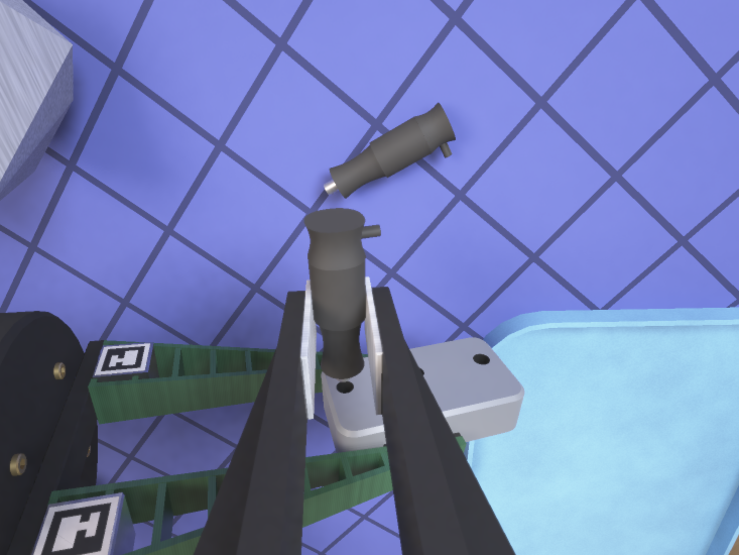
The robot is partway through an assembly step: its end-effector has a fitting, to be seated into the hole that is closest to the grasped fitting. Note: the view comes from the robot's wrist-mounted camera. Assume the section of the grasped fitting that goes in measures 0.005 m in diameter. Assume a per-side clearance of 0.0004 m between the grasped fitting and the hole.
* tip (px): (343, 376)
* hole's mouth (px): (345, 386)
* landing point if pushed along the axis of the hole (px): (344, 402)
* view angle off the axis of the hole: 46°
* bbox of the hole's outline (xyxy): [336, 381, 353, 393]

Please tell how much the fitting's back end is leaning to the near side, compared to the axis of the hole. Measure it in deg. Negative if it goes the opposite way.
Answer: 0

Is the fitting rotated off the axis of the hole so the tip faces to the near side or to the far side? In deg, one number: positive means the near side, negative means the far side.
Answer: 0
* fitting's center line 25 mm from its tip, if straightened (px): (340, 309)

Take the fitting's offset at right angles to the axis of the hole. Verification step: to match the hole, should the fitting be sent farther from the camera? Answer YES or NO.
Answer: YES

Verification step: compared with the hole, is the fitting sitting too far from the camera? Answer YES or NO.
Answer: NO
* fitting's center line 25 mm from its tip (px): (339, 309)

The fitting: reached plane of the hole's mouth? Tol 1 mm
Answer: no
